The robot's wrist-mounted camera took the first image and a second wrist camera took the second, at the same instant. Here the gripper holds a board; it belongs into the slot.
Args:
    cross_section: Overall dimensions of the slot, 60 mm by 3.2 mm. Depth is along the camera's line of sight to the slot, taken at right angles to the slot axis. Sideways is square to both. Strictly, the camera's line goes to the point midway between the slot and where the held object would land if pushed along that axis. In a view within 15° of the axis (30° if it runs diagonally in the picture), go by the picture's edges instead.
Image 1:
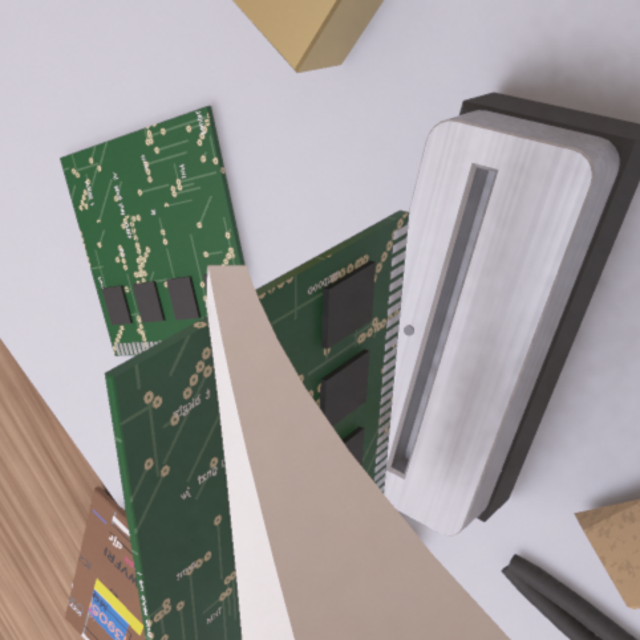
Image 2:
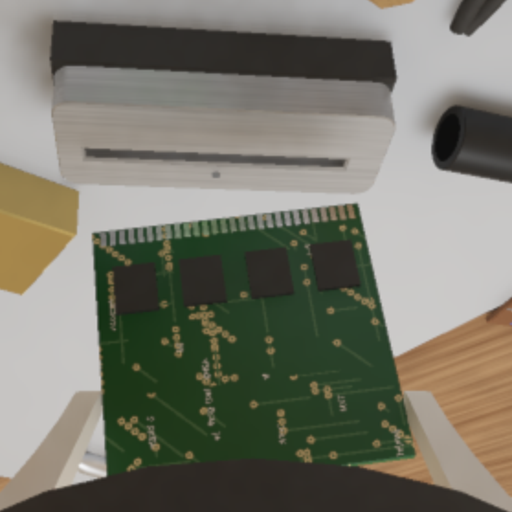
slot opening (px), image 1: (434, 340)
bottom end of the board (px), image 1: (390, 384)
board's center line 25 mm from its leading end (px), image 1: (298, 453)
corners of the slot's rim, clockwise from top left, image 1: (474, 167), (493, 173), (402, 475), (389, 468)
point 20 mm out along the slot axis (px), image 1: (374, 377)
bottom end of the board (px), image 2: (226, 219)
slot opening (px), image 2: (217, 160)
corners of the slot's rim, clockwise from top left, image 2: (84, 150), (346, 160), (343, 169), (85, 159)
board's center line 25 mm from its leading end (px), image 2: (240, 319)
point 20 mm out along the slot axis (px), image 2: (220, 232)
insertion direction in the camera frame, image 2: [-0.05, -0.90, 0.43]
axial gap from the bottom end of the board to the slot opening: 0.018 m
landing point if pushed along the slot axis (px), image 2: (223, 154)
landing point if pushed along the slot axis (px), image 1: (442, 350)

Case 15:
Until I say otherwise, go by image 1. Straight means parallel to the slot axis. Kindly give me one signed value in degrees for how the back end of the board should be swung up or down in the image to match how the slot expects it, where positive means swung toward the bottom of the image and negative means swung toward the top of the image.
-3°

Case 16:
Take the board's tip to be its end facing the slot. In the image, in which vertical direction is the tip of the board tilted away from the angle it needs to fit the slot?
Up

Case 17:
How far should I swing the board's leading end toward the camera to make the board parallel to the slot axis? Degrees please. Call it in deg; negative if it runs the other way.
-4

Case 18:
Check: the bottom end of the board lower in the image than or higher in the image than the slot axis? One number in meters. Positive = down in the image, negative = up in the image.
0.002

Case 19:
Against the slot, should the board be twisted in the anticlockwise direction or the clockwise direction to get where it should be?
clockwise

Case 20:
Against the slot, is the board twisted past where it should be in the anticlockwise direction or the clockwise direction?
anticlockwise
